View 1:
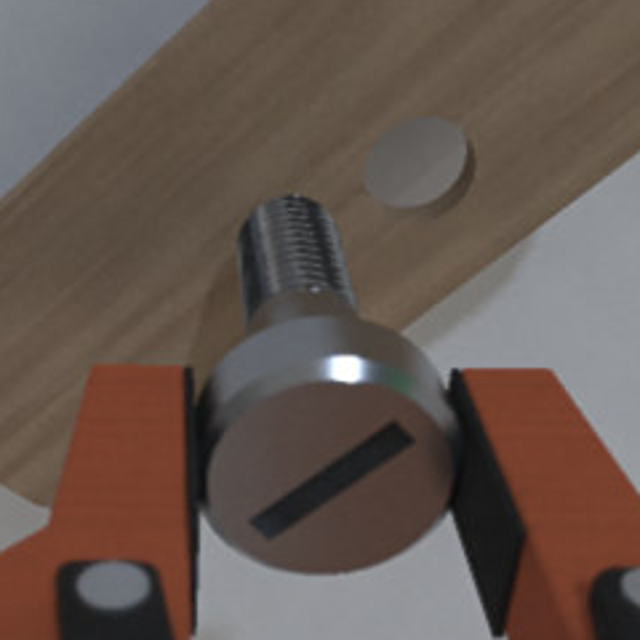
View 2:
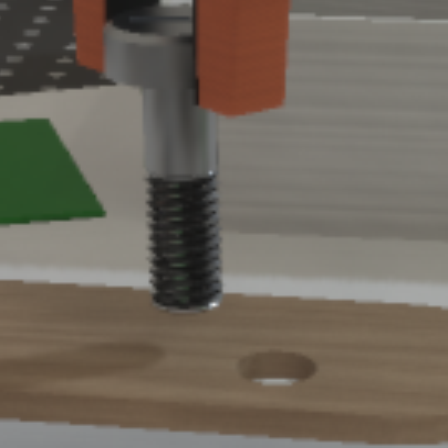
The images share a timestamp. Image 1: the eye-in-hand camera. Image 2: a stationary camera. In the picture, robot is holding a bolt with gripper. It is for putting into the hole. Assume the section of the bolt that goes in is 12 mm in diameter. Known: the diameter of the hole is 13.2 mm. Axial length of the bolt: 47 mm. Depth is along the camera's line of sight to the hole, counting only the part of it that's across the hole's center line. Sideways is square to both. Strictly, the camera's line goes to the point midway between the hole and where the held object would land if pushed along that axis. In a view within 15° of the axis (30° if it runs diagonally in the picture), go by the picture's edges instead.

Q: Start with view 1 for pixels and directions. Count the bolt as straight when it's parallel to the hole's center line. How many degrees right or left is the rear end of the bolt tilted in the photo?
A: 2° left.
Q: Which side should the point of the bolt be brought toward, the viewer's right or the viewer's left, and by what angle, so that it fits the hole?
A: The viewer's left, 2°
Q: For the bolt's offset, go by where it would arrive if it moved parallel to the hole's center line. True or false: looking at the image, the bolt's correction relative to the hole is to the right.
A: True
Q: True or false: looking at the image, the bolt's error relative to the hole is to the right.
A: False
